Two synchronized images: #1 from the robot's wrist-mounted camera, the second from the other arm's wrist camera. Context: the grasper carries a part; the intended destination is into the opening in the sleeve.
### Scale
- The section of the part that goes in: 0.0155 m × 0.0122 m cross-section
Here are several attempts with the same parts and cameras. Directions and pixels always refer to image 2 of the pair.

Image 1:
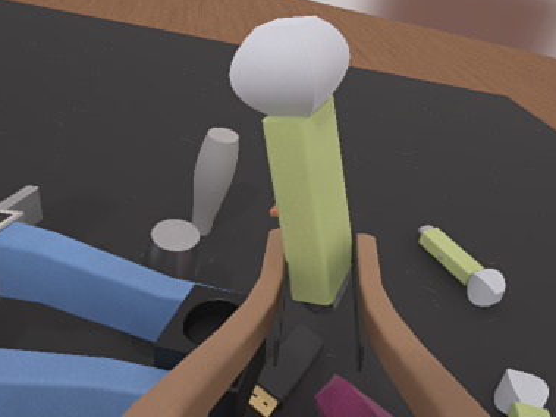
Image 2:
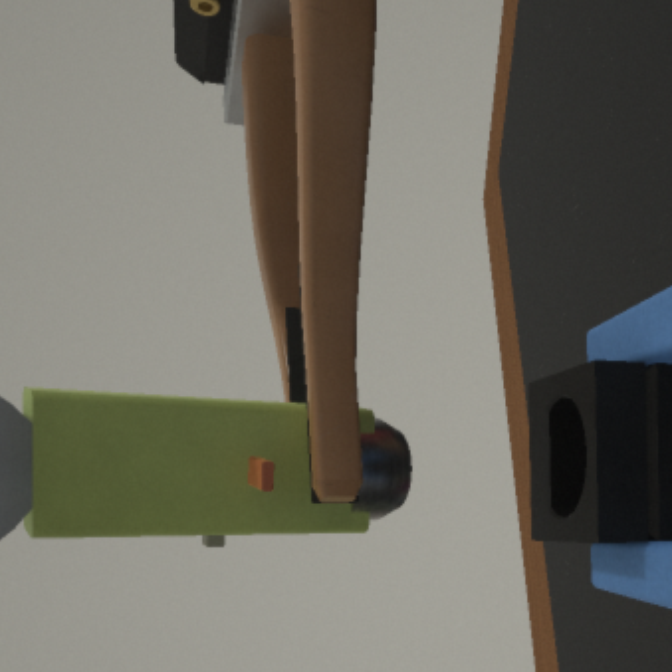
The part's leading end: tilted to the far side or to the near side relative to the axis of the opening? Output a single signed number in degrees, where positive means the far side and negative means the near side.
+10.8
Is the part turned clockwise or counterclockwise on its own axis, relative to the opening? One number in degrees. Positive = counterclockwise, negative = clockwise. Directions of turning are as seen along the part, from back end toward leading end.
-9.6
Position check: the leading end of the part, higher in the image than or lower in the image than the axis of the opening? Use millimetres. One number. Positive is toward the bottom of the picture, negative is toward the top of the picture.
+1.8
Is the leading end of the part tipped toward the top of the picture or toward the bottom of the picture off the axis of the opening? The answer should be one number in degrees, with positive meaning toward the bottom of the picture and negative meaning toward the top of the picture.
+1.2
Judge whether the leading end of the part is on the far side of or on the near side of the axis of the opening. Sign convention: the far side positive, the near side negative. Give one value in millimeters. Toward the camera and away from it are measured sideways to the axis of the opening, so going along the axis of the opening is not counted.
+30.0

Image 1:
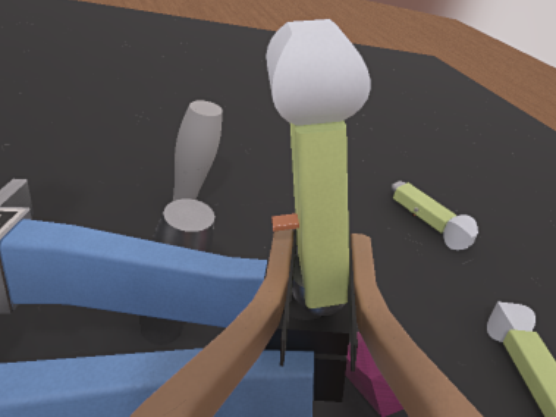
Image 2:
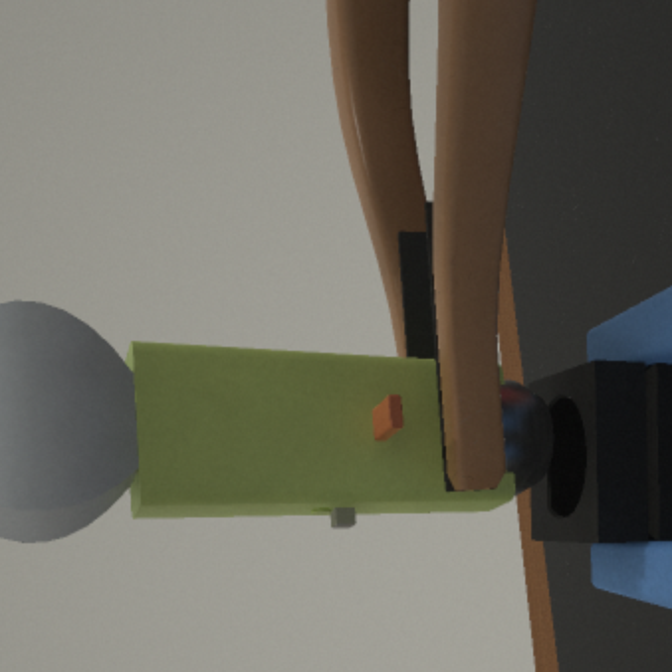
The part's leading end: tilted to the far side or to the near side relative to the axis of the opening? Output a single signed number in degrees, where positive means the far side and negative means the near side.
+5.8
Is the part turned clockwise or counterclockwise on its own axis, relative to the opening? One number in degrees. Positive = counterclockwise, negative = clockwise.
+10.4
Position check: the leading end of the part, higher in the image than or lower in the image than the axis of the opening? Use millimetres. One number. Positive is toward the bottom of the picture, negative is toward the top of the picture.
-2.3
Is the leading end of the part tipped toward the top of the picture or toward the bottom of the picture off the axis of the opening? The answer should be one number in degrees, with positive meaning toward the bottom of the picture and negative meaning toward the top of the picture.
+0.3
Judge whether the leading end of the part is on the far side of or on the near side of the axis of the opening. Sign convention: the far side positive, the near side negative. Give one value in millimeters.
+4.8

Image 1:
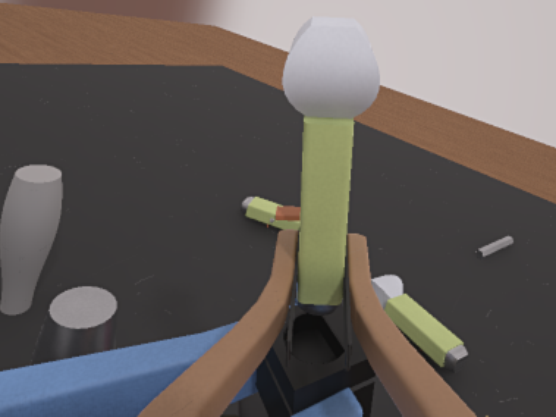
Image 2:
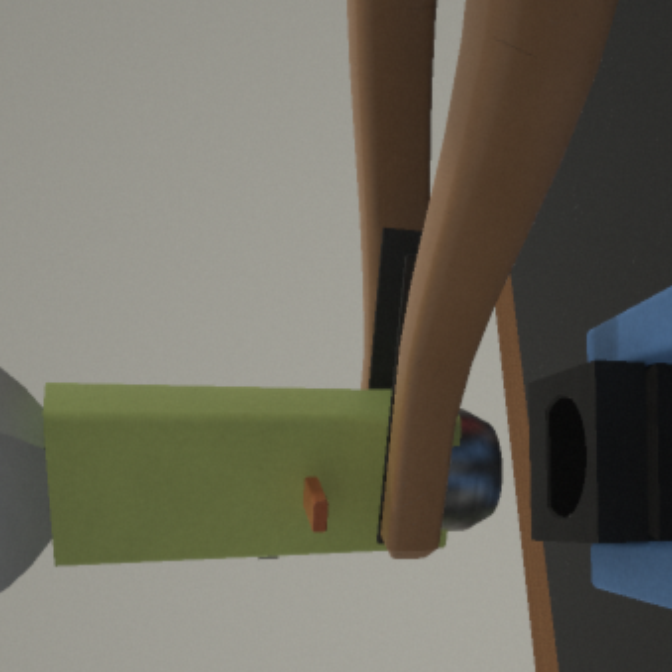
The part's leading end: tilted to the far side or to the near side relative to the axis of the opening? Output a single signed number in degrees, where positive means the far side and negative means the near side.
+1.2
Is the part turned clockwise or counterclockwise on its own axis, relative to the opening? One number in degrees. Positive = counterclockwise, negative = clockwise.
-29.2
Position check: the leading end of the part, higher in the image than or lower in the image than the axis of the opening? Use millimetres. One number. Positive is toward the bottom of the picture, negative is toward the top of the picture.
+1.6
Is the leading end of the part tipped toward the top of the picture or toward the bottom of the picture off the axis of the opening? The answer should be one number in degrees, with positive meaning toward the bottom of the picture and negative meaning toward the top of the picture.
-0.7
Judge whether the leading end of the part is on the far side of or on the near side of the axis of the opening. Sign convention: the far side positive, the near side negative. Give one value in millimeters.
+0.9

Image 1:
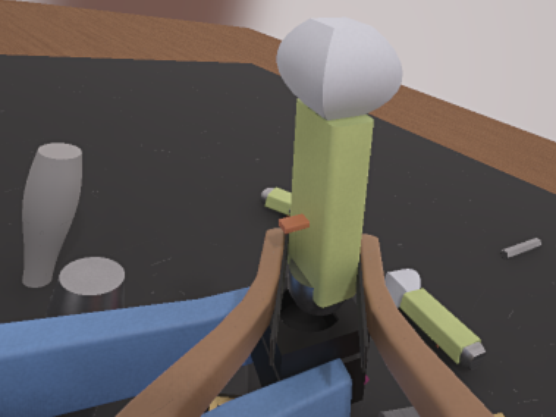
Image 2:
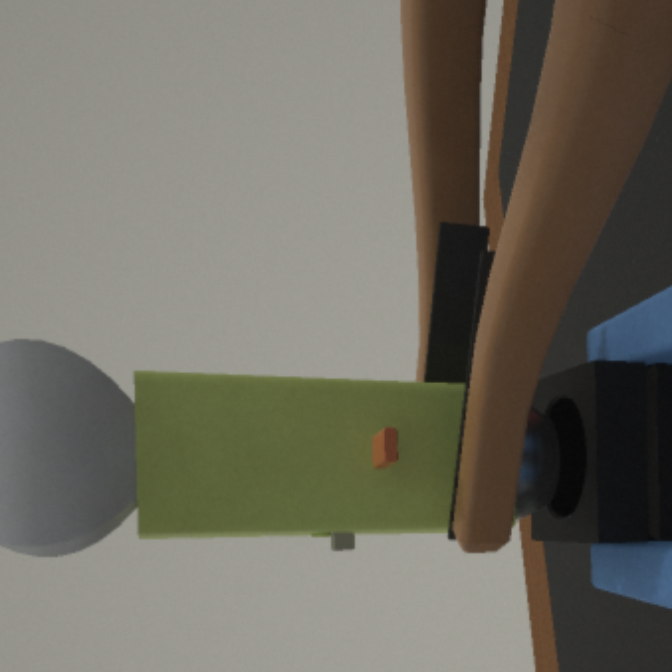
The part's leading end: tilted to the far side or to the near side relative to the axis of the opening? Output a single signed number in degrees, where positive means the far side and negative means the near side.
-0.3
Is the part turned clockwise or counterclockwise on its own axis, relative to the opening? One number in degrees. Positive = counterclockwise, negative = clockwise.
+5.1
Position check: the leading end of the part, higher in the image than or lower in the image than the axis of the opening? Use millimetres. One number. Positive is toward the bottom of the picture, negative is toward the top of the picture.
+0.4
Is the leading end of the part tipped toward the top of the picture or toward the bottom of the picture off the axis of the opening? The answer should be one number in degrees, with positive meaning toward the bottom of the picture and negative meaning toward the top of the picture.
+0.3
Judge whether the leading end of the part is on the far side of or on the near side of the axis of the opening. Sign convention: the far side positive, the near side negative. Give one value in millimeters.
+2.5
